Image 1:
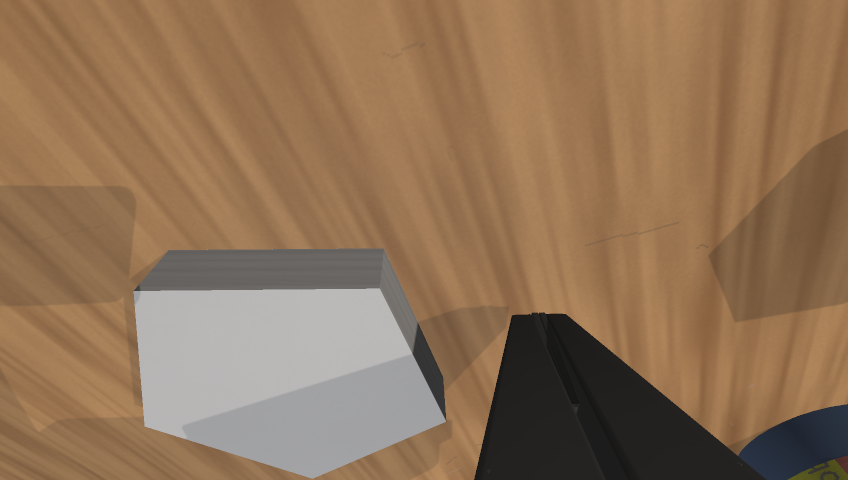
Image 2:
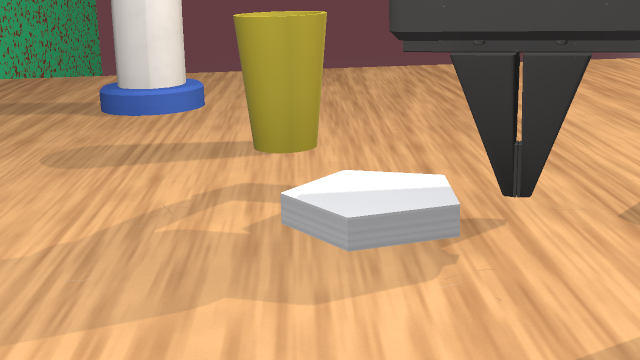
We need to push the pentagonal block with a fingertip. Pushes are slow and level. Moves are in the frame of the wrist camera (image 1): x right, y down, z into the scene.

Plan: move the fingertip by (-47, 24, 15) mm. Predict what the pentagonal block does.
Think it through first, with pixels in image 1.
The push goes from (535, 323) to (352, 397).
In image 1, it goes mostly left.
The center of mass is at (294, 370). Projected to the push's height, it's at (291, 380).
The push's line passes below the center of mass.
Pushing left, below the center of mass, turns it clockwise.
Answer: It slides, and turns clockwise by about 20° (seen from above).

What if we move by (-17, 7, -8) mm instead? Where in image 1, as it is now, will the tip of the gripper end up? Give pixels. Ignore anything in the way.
(469, 364)
